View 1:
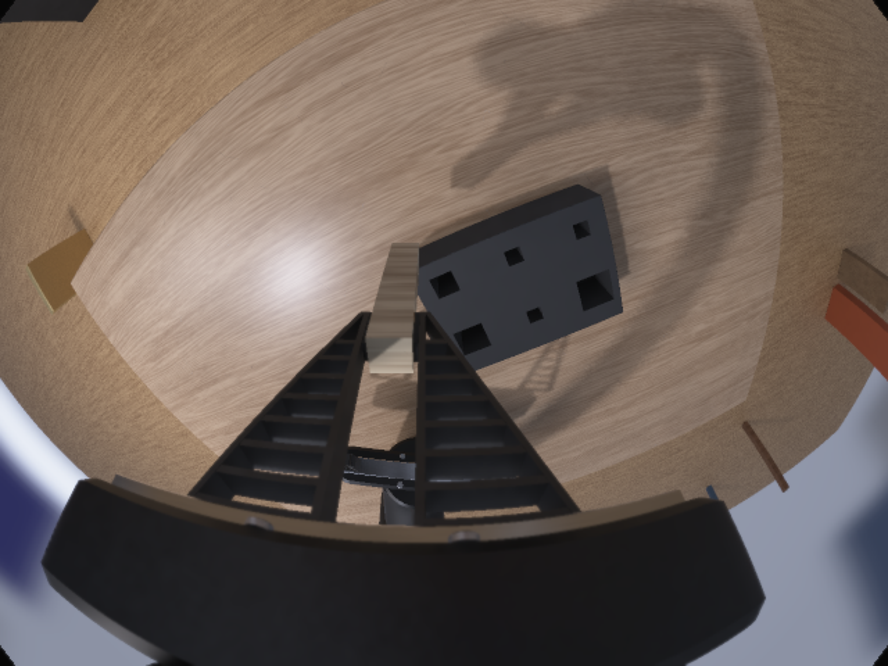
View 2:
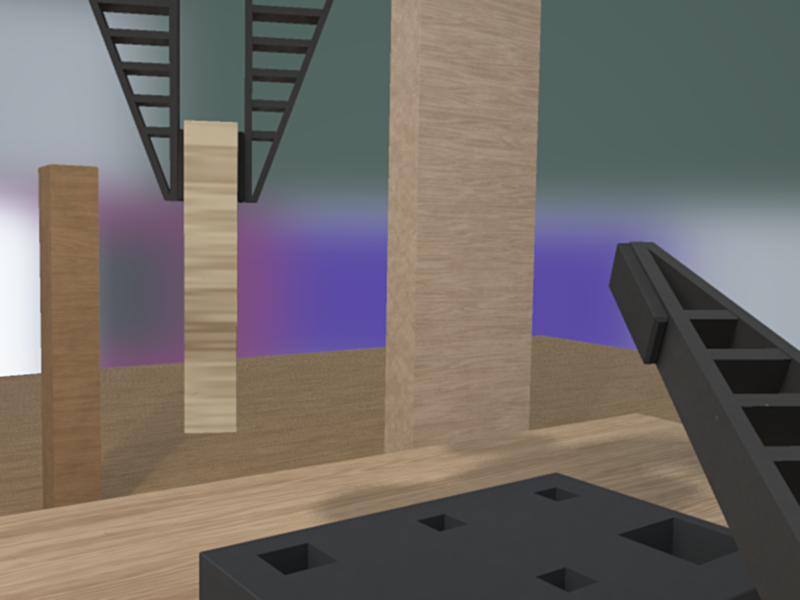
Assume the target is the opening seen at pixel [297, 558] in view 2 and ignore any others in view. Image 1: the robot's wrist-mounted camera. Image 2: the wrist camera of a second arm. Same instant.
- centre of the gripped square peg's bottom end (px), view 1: [405, 255]
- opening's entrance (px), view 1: [444, 285]
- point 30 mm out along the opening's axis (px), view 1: [447, 308]
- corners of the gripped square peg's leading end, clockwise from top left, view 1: [391, 243], [418, 242], [419, 267], [393, 267]
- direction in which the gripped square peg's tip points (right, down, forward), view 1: [-0.04, -0.56, 0.82]
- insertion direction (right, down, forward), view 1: [-0.04, -0.56, 0.82]
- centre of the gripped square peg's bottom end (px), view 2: [211, 426]
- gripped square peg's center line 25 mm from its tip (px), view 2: [211, 339]
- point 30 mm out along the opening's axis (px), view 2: [298, 442]
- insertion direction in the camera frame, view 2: [-0.02, 1.00, 0.07]
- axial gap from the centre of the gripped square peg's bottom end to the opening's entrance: 27.3 mm
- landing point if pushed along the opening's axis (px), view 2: [211, 520]
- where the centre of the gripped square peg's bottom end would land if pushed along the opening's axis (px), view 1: [408, 239]
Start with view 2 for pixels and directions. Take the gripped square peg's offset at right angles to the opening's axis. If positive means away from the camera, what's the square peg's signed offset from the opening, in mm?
+30.9 mm
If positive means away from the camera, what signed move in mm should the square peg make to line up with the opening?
-30.9 mm
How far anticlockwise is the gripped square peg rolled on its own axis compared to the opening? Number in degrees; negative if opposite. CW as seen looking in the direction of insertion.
-26
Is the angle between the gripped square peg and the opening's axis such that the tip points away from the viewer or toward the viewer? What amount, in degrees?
0°
